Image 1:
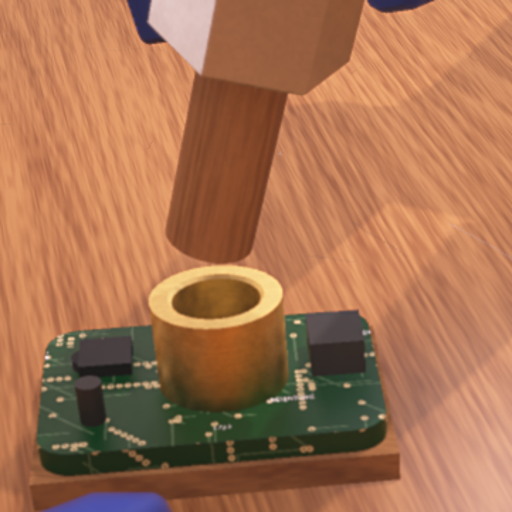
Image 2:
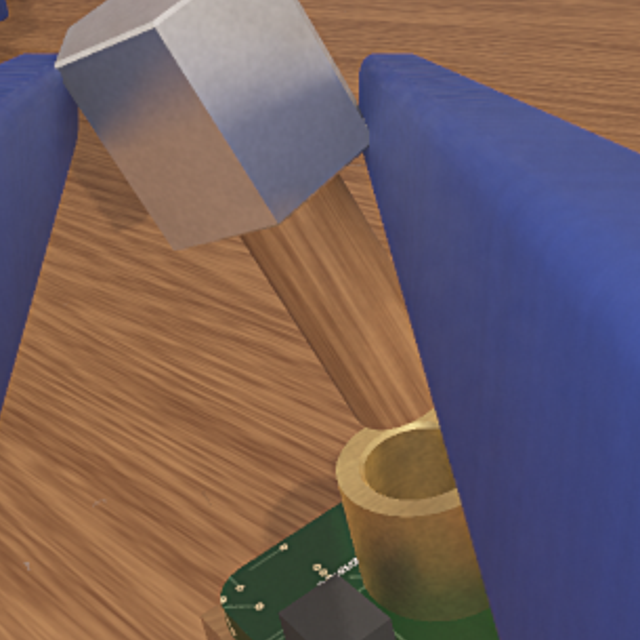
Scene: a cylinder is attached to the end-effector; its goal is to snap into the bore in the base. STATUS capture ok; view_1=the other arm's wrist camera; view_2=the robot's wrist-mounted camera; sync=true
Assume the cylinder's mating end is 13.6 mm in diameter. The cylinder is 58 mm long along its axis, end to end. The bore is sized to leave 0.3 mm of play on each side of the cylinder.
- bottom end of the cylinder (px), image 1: (209, 238)
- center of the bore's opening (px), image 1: (215, 296)
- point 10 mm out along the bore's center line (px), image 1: (209, 238)
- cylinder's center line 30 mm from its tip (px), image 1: (245, 63)
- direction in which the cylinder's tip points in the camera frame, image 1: [-0.27, 0.73, 0.62]
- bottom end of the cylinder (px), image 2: (403, 388)
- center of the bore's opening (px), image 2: (418, 458)
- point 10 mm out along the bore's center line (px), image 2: (402, 389)
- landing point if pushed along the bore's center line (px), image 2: (419, 458)
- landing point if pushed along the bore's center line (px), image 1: (215, 296)
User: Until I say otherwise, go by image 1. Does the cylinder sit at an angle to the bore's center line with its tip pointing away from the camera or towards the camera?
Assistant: away
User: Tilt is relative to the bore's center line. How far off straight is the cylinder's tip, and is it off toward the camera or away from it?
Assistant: 8°, away from the camera
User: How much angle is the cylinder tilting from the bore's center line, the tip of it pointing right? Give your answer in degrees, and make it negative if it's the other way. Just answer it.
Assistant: -15
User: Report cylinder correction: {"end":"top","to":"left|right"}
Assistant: {"end":"top","to":"left"}
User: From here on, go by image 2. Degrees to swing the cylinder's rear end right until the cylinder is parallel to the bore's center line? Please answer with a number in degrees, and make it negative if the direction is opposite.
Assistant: 17
